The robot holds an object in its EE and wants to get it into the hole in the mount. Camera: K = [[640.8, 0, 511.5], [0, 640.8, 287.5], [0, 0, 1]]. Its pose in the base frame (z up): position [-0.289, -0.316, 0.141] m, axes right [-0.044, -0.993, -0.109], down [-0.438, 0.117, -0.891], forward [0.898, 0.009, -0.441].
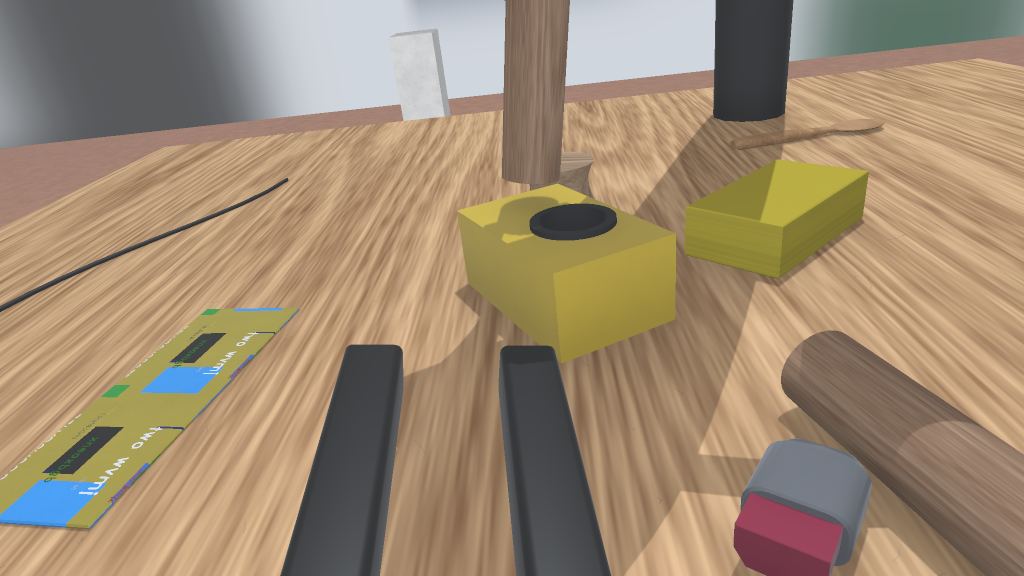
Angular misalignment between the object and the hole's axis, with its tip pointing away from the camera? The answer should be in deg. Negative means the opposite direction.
-4

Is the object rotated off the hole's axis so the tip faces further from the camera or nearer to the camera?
Nearer

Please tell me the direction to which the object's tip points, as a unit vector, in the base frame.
[-0.06, 0.14, -0.99]

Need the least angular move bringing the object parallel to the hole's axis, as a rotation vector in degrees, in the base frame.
[-8, -4, 0]

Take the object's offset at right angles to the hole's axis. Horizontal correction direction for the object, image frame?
right

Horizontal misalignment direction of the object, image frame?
left

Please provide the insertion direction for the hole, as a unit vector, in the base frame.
[0.00, 0.00, -1.00]

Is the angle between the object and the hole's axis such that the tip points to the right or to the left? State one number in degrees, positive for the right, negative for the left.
-8

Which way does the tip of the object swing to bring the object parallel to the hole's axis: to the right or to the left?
Right

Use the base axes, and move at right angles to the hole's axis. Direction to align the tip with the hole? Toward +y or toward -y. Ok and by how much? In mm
15 mm -y

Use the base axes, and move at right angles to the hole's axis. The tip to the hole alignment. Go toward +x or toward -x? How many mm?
33 mm -x

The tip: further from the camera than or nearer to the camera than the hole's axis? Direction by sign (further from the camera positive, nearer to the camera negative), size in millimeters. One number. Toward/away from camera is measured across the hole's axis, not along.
32

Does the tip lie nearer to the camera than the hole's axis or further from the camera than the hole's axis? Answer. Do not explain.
Further
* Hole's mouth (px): (572, 218)
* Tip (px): (530, 177)
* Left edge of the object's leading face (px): (501, 176)
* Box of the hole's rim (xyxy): [538, 206, 607, 231]
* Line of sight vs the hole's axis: 69°
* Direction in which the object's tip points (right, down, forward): [-0.03, 0.92, 0.38]
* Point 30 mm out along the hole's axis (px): (567, 150)
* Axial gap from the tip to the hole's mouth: 11 mm
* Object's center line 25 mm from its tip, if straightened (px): (525, 124)
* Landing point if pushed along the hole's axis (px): (532, 198)
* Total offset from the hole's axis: 36 mm
